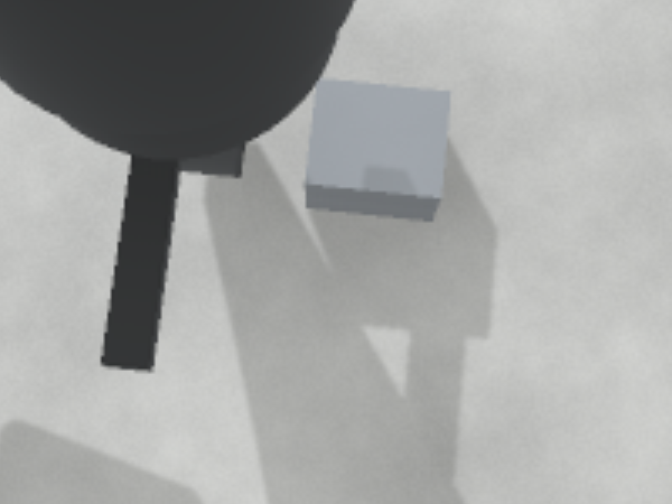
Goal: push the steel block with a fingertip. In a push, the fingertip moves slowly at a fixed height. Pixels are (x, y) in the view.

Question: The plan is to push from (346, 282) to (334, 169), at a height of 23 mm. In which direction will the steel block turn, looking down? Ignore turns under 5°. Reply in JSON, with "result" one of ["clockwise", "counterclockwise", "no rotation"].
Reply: {"result": "clockwise"}

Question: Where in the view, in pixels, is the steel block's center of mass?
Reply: (376, 152)
